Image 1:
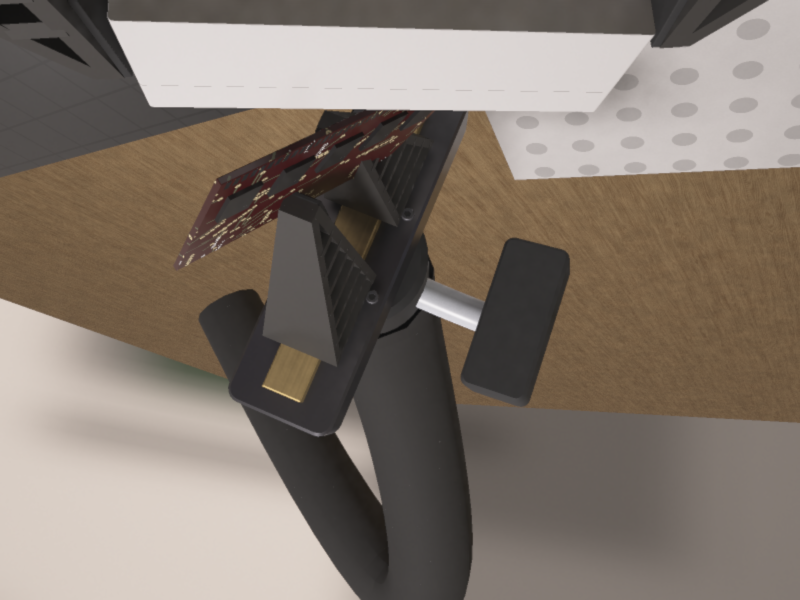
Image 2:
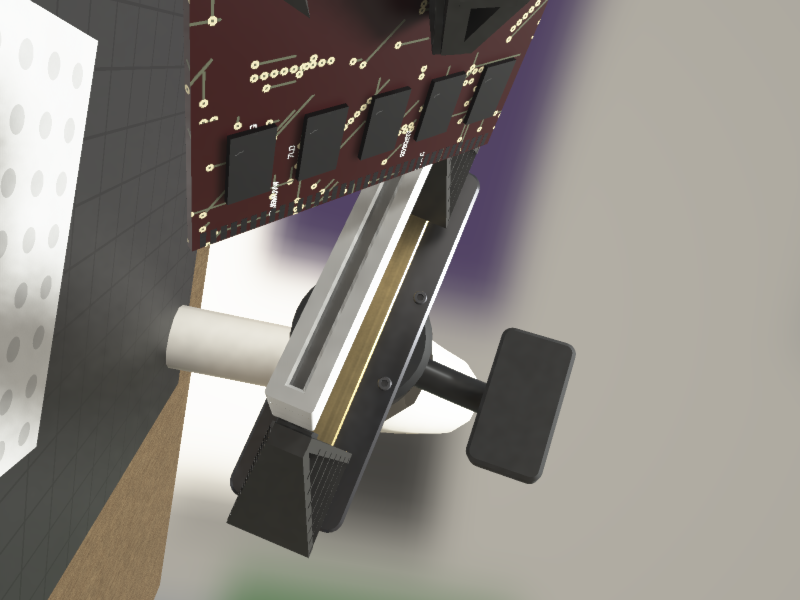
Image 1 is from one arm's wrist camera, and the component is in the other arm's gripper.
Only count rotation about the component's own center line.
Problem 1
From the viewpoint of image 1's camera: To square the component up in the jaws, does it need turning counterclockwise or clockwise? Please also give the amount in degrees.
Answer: Counterclockwise, 35 degrees
